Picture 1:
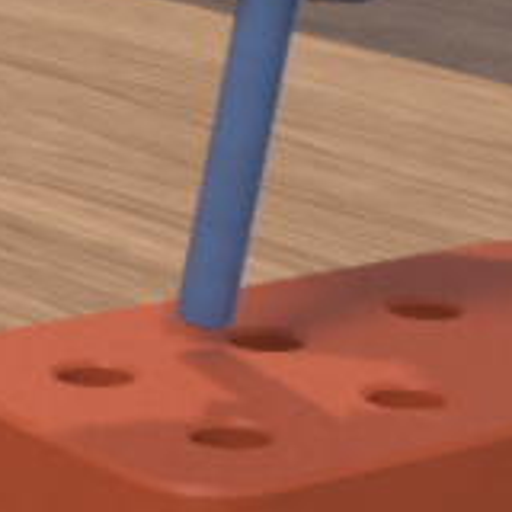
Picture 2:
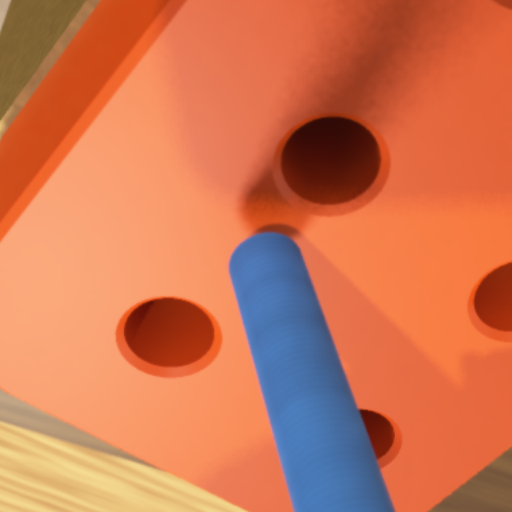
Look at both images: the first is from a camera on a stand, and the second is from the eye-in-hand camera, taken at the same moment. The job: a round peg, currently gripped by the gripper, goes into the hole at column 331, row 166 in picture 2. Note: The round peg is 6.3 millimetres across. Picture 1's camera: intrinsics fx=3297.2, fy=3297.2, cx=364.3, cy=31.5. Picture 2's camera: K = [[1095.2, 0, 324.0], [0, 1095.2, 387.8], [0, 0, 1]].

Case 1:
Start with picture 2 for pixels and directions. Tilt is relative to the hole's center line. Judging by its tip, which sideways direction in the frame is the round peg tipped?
Left

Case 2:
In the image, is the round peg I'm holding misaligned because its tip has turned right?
No

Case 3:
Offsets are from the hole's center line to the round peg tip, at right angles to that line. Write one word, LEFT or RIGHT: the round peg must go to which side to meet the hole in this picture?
RIGHT

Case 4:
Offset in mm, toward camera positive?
-6.4 mm

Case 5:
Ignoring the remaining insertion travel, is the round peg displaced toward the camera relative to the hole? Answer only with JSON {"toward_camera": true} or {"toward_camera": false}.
{"toward_camera": false}

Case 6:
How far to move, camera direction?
6.4 mm toward the camera.
